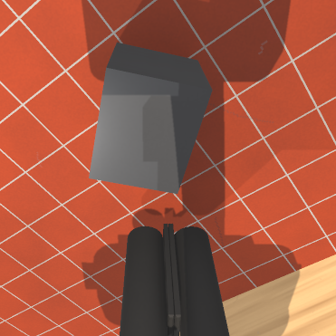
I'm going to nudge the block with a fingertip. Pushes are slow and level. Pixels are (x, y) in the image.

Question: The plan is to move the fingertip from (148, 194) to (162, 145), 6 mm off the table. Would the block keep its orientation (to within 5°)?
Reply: No
